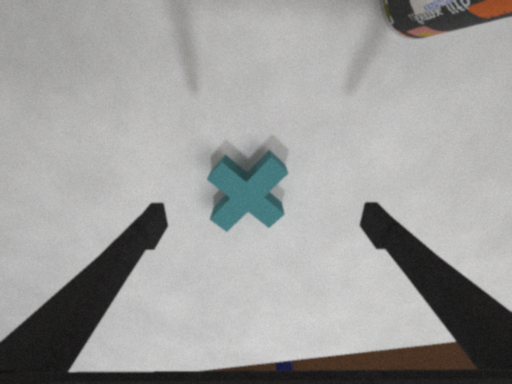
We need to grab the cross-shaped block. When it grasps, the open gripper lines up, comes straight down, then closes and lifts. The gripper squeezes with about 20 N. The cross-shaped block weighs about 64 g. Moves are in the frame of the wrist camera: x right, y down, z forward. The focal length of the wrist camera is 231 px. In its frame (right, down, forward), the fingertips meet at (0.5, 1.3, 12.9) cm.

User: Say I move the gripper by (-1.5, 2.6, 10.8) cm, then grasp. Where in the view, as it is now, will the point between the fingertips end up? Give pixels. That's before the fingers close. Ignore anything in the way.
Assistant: (246, 229)

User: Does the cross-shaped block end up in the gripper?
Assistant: No.
